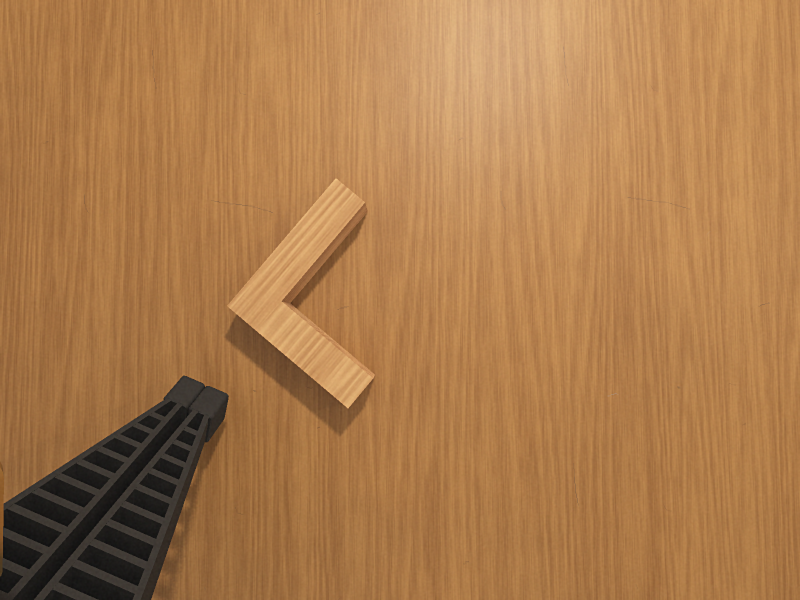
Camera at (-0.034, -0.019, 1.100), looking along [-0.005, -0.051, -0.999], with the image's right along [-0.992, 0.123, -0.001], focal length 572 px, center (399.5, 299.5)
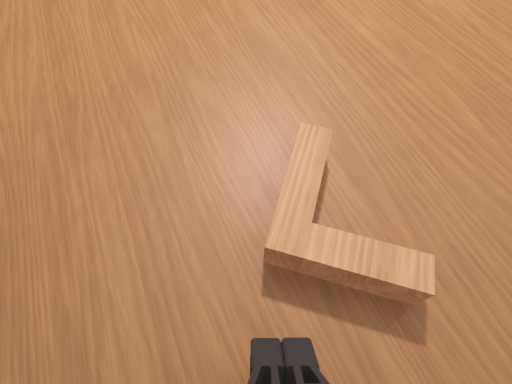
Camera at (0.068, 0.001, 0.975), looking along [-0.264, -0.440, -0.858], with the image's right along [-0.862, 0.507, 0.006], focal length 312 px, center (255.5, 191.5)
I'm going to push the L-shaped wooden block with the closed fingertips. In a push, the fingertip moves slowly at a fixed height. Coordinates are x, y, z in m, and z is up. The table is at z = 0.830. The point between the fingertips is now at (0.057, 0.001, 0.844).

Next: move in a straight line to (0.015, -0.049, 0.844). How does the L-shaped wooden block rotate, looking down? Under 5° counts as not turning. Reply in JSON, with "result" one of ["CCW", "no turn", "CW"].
{"result": "CW"}

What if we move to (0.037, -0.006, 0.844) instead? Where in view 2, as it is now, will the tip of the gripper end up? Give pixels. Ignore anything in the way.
(312, 312)

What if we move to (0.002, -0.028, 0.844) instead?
(346, 228)
